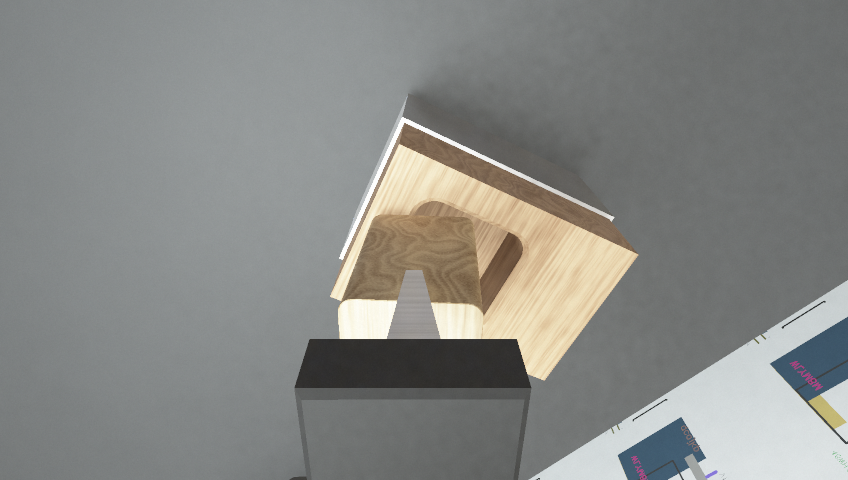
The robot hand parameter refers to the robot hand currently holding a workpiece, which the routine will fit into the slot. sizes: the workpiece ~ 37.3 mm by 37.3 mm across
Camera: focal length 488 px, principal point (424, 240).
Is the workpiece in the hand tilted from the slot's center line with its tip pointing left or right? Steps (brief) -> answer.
Tip at (421, 261)
10 mm back along its center line: (420, 274)
If it were straight, that would be at (421, 275)
The difference has a component of 1.0 px left
At about 2.81 px/mm, that's 1.0 / 2.81 = 0.4 mm
Its back end leans asin(0.4 / 10) = 2° that way, so its tip points right
=> right
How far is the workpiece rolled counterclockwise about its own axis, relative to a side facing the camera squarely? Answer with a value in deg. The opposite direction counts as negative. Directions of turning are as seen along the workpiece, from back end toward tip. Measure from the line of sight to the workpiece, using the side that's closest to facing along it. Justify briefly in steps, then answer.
Across its tip, its midline runs from (372, 259) to (471, 263)
Square to the camera, that would run from (372, 255) to (471, 267)
So it's rolled about 5° counterclockwise
=> 5
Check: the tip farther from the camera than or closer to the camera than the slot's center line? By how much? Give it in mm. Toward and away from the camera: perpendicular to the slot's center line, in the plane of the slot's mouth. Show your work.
Tip at (421, 261), slot at (451, 268)
Gap along the axis ≈ 5.0 mm
Pushed straight in, it lands at (422, 255)
Its miss has a component of 13.6 px closer to the camera
Scale that way ≈ 2.28 px/mm
Offset = 13.6 / 2.28 = 6.0 mm
=> closer, 6.0 mm
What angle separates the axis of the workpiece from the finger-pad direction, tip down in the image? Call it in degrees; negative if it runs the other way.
1
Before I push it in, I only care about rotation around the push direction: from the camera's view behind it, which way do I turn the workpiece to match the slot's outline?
Clockwise
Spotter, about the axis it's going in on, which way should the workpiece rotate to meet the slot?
Clockwise
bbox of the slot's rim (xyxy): [376, 196, 531, 331]
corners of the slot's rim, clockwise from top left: (424, 196), (531, 244), (476, 331), (376, 291)
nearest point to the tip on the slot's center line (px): (452, 274)
